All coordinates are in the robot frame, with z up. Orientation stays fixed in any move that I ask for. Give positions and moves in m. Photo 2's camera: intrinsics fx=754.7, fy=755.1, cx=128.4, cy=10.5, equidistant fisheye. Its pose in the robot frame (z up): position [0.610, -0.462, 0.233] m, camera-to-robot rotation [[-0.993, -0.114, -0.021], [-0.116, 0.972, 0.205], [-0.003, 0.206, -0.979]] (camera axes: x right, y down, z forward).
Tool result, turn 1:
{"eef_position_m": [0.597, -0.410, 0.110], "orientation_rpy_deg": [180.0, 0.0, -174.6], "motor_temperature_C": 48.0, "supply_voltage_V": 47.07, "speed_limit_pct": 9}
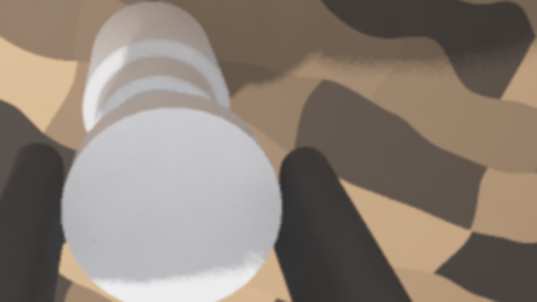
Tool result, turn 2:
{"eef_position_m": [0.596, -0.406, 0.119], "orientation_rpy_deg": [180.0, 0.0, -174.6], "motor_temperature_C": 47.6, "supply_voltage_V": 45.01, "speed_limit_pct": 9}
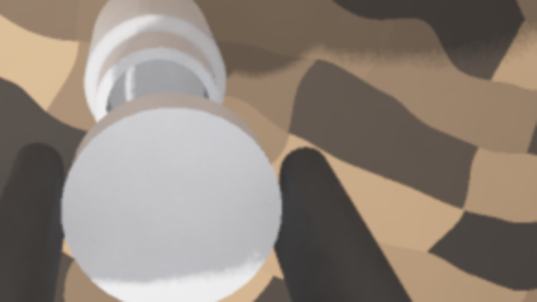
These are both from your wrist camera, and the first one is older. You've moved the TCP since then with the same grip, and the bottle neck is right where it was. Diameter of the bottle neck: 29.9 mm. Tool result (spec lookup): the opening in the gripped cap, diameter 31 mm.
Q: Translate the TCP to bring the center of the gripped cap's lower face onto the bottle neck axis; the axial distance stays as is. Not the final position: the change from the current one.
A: [0.000, 0.001, 0.000]

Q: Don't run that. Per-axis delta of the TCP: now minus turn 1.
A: [-0.001, 0.004, 0.009]

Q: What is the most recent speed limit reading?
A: 9%

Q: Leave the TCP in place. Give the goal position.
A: [0.596, -0.406, 0.119]
